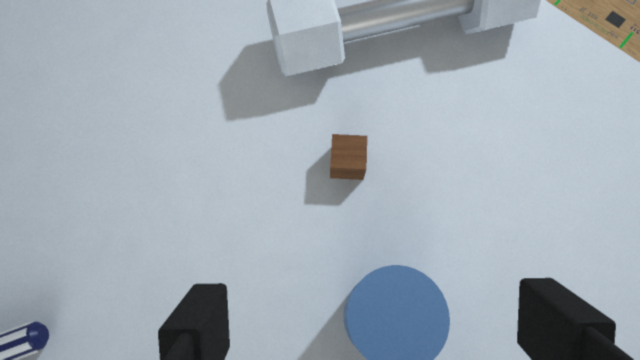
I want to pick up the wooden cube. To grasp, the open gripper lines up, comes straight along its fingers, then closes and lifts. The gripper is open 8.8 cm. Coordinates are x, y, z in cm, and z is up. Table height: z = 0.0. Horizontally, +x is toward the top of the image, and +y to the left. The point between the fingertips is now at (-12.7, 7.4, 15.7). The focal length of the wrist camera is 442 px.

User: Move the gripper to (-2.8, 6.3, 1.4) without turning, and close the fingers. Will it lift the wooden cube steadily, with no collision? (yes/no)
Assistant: yes

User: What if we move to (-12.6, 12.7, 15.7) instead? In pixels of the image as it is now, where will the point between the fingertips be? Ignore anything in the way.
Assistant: (199, 310)

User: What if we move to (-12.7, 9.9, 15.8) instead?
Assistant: (290, 314)

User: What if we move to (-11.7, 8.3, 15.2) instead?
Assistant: (340, 283)

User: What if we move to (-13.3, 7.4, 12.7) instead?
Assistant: (365, 331)

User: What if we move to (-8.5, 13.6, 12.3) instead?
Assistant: (208, 207)
